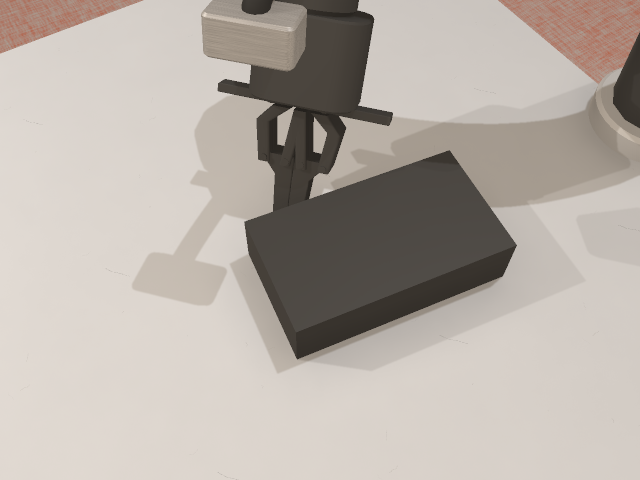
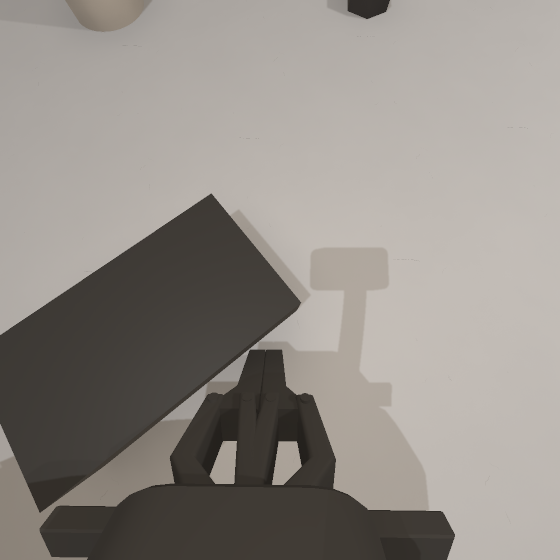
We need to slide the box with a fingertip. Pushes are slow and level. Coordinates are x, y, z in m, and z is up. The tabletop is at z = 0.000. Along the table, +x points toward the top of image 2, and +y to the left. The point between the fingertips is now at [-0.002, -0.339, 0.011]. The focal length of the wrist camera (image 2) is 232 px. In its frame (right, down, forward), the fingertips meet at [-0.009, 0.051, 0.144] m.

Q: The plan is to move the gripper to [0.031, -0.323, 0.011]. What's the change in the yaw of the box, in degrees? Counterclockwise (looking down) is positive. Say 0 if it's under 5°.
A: 19

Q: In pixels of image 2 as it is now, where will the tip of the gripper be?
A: [242, 309]

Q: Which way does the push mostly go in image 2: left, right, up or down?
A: up

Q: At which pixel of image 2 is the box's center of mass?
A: [158, 329]

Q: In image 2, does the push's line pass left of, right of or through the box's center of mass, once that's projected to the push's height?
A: Right of it

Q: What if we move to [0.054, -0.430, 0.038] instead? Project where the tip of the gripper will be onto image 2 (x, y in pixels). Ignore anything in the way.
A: [426, 261]
